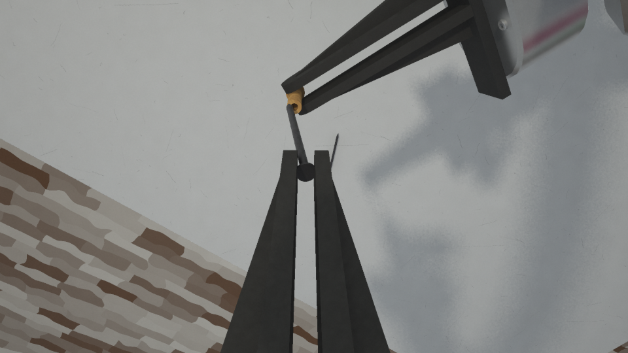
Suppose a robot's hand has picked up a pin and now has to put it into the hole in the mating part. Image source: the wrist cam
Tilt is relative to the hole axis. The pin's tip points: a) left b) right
a
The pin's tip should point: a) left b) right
b
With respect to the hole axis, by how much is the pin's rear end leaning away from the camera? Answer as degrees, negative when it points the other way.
3
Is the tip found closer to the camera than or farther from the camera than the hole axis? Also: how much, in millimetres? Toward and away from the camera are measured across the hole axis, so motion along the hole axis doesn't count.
closer, 1.4 mm
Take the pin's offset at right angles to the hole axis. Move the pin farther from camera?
Yes
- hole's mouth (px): (294, 107)
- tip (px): (288, 103)
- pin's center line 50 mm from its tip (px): (301, 156)
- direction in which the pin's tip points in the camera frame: [-0.15, -0.51, 0.85]
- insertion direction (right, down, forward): [-0.03, -0.46, 0.89]
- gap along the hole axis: 0.9 mm
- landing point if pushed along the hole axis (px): (288, 103)
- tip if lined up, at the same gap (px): (294, 107)
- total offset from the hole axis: 3.0 mm
